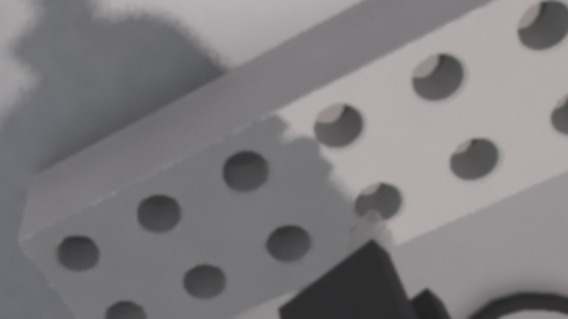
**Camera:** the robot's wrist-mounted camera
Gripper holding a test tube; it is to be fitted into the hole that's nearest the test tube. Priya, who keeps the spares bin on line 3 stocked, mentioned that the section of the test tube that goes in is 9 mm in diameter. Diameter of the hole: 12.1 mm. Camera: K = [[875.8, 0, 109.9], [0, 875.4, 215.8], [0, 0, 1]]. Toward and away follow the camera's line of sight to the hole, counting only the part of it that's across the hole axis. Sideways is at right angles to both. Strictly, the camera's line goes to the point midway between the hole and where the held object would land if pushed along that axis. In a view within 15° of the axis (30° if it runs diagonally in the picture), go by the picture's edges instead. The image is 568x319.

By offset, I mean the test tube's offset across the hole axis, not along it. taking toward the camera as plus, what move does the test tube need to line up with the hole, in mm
+1.1 mm
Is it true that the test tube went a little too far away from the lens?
Yes
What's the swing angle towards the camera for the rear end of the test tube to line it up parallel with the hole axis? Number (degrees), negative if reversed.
+4
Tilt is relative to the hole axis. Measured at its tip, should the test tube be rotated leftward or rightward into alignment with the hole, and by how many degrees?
Leftward, 18°
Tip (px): (373, 213)
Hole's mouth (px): (339, 128)
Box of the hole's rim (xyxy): [314, 106, 363, 149]
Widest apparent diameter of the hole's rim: 50 px
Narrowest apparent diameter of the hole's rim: 42 px
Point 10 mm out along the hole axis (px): (346, 146)
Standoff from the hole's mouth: 39.1 mm
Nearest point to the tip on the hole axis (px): (373, 209)
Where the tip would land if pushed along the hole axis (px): (339, 132)
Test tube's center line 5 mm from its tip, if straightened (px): (378, 226)
